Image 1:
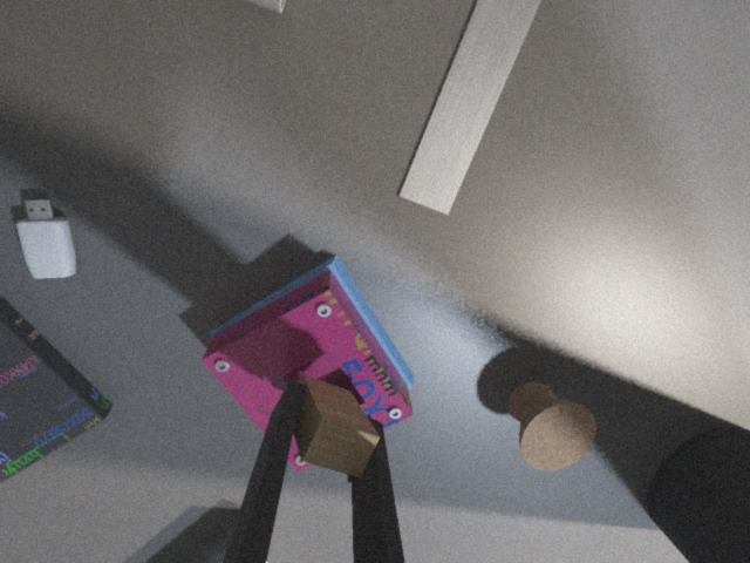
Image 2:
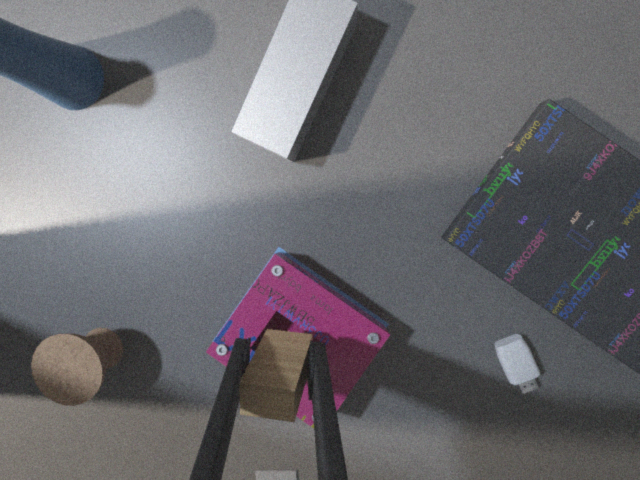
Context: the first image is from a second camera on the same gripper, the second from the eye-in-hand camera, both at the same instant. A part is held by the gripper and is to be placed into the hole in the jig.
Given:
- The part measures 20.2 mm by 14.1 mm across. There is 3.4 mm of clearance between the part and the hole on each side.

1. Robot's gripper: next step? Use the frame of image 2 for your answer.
Tilt the part's back end 2° right and 19° toward the camera, pivoting on its tip. Roll it 31° clockwise, as seen from its back end. Then slide it straight in.
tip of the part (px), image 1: [319, 399]
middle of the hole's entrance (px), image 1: [324, 389]
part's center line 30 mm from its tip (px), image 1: [337, 439]
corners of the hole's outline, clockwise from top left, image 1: [281, 376], [329, 351], [365, 402], [320, 425]
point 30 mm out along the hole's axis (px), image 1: [320, 447]
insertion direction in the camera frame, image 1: [-0.06, -0.38, 0.92]
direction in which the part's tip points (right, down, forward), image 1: [-0.31, -0.16, 0.94]
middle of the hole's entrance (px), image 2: [287, 346]
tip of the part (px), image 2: [289, 345]
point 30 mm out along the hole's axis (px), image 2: [279, 369]
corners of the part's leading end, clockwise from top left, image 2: [267, 328], [312, 334], [311, 361], [267, 356]
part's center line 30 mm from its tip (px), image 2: [271, 391]
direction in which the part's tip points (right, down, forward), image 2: [0.15, -0.29, 0.94]
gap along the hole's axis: 4 mm
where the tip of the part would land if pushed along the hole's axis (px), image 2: [290, 342]
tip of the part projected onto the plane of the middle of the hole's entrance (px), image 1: [319, 392]

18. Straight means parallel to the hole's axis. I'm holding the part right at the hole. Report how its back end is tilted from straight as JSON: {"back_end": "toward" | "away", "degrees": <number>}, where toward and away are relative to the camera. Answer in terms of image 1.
{"back_end": "toward", "degrees": 14}

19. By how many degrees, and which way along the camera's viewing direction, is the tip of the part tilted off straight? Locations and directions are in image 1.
14° away from the camera
